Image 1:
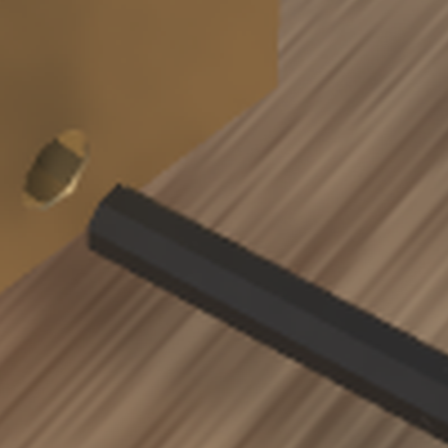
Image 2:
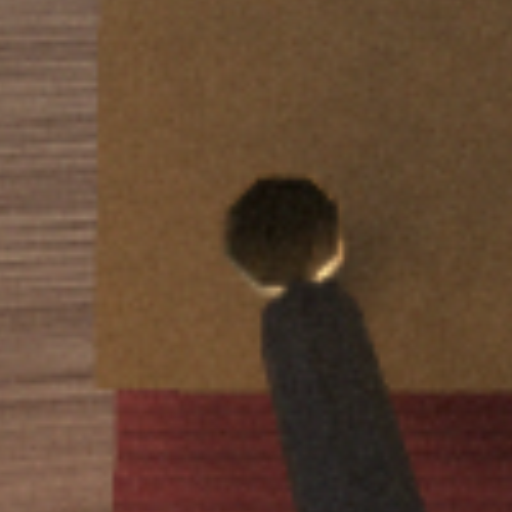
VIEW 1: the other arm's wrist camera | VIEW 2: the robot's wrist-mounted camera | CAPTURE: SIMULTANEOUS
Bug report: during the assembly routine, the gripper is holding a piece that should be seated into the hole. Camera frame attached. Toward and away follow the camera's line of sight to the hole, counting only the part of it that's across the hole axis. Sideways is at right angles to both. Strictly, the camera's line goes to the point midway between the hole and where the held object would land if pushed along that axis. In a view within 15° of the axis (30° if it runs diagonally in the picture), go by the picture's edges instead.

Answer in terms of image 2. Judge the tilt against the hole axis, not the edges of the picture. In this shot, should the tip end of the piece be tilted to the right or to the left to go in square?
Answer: It should be tilted to the right.

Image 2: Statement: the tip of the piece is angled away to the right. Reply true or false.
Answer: false

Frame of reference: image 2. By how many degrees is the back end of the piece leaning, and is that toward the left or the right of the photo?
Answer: 10°, toward the right.

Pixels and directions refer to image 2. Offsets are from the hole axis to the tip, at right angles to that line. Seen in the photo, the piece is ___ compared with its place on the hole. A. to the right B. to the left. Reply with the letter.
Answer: A

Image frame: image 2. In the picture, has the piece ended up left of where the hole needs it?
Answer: No

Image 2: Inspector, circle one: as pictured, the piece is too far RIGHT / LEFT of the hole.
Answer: Right

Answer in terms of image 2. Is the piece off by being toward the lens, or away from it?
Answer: Away from the lens, 5.3 mm.
